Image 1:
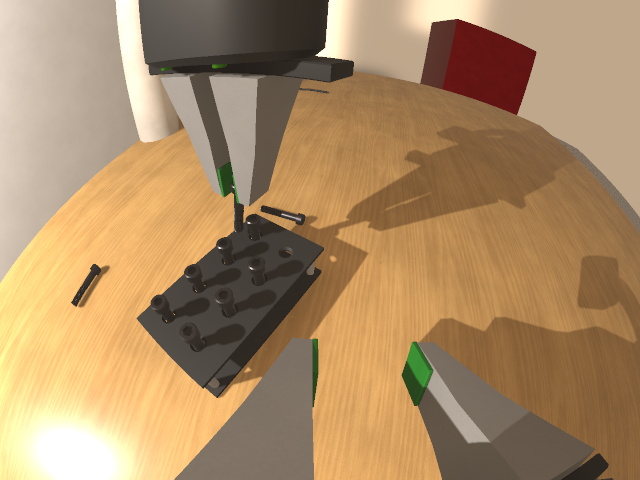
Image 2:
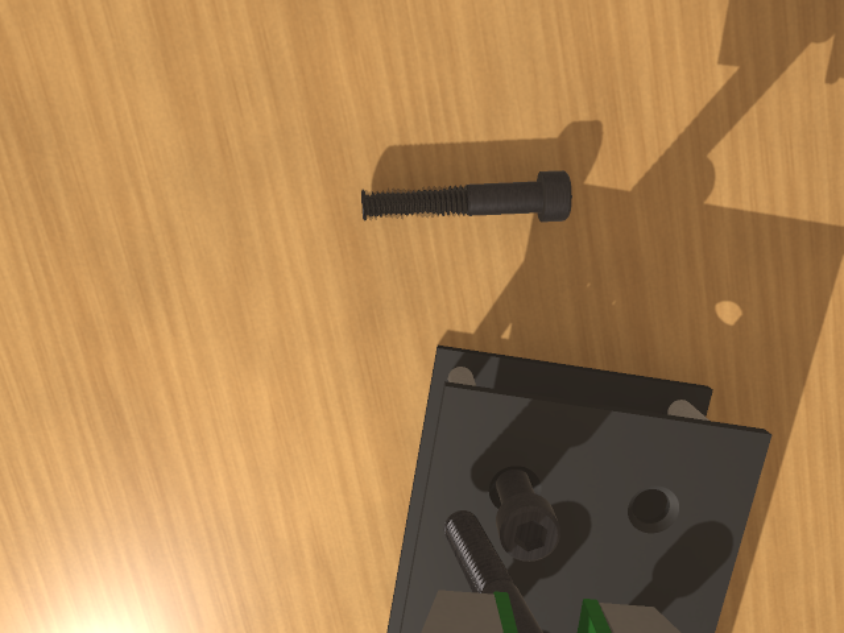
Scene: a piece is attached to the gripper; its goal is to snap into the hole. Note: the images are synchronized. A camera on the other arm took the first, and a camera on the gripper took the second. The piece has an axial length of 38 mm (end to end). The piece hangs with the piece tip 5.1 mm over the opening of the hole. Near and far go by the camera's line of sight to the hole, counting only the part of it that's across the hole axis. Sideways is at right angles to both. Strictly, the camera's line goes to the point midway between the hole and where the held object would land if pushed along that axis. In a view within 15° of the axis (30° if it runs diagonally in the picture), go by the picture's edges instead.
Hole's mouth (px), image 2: (653, 509)
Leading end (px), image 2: (460, 525)
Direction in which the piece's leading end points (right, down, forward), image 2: [-0.21, -0.23, 0.95]

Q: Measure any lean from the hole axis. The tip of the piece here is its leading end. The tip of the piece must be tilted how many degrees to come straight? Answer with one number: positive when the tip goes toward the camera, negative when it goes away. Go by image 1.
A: +7°
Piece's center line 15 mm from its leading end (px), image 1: (238, 212)
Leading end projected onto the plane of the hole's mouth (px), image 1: (240, 234)

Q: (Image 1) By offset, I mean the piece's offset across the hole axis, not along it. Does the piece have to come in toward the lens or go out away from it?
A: in

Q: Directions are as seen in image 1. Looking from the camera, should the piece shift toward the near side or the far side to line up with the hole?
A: Near side
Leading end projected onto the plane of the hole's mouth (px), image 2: (458, 510)
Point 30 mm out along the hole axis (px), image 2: (733, 621)
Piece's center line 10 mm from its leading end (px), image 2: (478, 559)
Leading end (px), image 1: (238, 229)
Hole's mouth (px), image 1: (285, 252)

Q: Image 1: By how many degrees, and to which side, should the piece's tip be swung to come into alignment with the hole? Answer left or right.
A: 8 degrees, right

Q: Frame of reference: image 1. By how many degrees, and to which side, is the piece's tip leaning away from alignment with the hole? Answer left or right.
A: 8 degrees, left
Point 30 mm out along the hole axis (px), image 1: (284, 214)
